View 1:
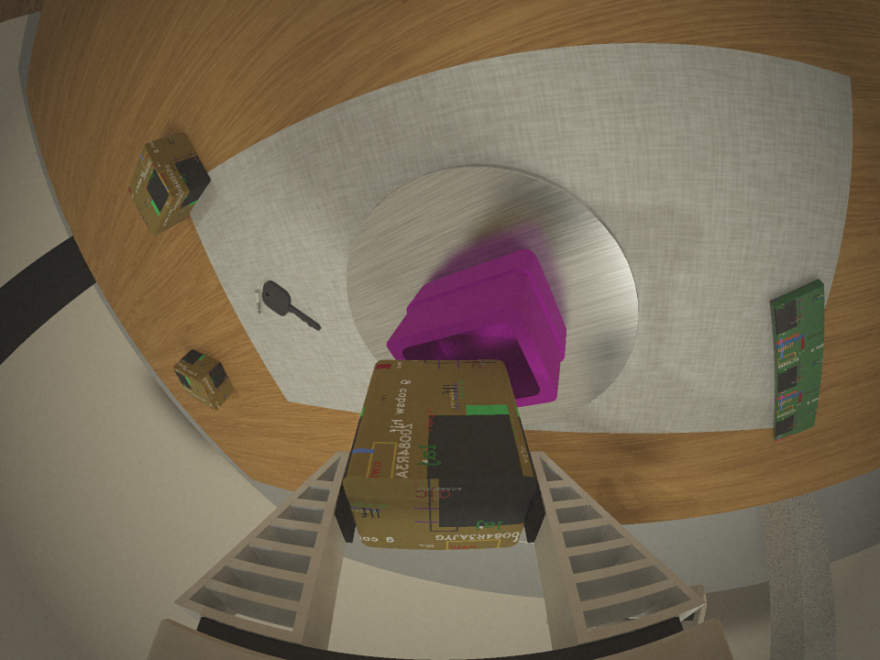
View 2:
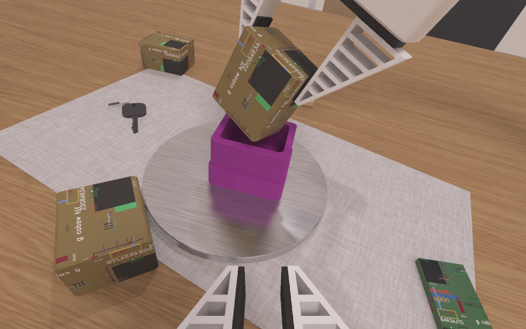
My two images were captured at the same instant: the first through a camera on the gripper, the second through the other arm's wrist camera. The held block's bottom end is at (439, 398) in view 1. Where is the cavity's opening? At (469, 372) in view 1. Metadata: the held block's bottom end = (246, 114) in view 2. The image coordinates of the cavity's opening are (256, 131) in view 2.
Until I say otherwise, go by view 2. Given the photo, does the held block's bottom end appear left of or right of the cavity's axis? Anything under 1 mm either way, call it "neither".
left
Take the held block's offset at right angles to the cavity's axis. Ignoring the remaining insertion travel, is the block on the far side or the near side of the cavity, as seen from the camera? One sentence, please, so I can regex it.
It is on the far side.
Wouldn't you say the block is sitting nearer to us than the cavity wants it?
No
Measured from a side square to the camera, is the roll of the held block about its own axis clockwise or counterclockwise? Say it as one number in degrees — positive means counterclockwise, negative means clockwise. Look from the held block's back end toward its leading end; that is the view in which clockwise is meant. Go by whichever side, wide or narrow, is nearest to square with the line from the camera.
-25.6
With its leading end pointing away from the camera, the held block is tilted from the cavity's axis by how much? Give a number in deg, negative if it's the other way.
3.5
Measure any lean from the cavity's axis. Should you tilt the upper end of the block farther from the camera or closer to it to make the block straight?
farther
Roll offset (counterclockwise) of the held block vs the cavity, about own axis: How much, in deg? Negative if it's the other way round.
-28.3
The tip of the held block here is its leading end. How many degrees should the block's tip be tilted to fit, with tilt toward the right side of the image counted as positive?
21.1°
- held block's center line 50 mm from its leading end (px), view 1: (439, 488)
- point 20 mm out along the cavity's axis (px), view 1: (457, 404)
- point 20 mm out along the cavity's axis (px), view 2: (259, 112)
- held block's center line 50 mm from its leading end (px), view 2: (276, 66)
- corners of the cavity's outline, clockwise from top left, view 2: (233, 112), (290, 125), (283, 153), (218, 137)
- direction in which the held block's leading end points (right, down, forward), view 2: [-0.48, 0.59, 0.65]
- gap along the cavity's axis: 15.1 mm
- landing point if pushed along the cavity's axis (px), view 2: (245, 128)
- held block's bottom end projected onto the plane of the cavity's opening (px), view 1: (450, 375)
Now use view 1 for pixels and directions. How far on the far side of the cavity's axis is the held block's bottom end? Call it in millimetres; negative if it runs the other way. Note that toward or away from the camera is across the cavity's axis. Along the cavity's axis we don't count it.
7.0
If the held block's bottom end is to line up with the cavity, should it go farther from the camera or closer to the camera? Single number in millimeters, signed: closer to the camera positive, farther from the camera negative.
7.0
